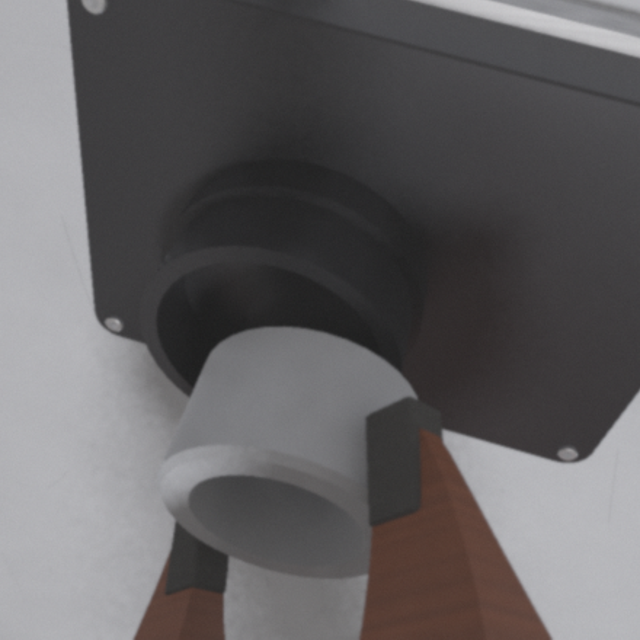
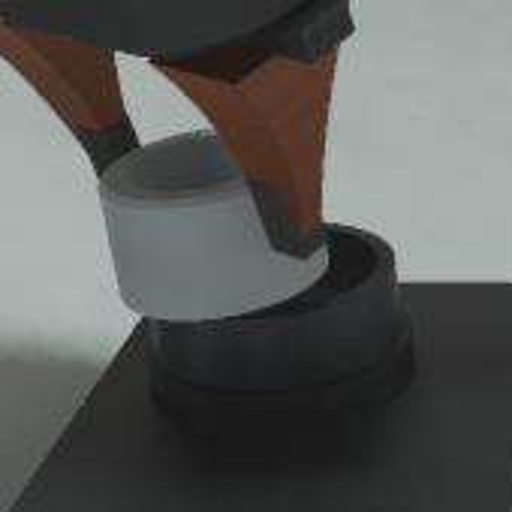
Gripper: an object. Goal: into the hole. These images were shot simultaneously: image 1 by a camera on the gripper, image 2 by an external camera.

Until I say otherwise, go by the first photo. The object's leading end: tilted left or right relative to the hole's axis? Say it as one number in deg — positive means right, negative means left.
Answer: -1
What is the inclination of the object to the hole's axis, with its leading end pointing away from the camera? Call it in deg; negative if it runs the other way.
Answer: -4
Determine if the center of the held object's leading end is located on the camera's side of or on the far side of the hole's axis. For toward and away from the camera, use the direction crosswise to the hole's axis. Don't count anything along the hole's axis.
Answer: far side
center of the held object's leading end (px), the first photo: (310, 401)
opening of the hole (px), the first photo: (267, 353)
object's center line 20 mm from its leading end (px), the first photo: (280, 508)
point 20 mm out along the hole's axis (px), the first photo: (229, 449)
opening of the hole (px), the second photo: (270, 267)
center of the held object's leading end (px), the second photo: (224, 275)
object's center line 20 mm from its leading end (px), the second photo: (204, 174)
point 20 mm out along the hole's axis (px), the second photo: (259, 168)
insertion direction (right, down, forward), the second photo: [0.10, 0.93, 0.34]
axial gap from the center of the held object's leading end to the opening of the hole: 2.5 mm
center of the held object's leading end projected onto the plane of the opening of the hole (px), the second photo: (225, 287)
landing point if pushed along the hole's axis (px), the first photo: (313, 390)
